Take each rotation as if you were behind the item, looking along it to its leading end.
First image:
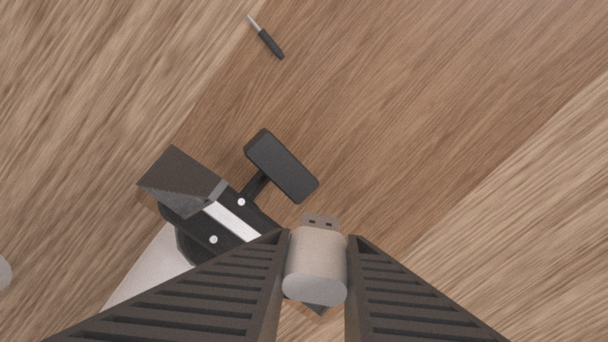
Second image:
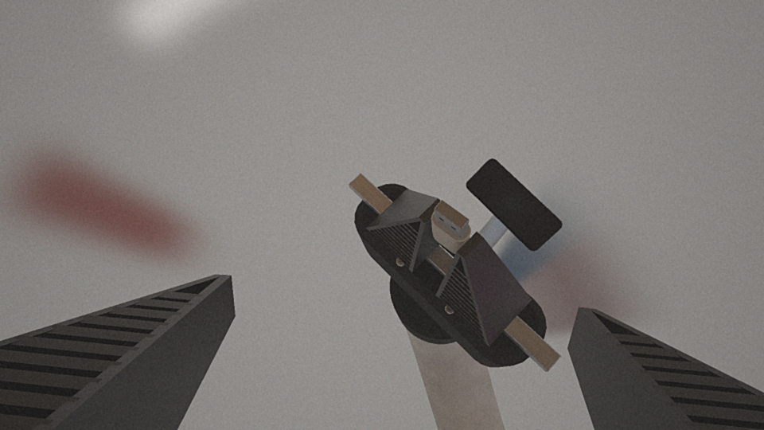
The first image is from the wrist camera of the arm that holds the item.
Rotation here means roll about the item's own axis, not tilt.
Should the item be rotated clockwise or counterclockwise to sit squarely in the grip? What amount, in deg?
counterclockwise, 5 deg
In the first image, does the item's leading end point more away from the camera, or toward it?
away
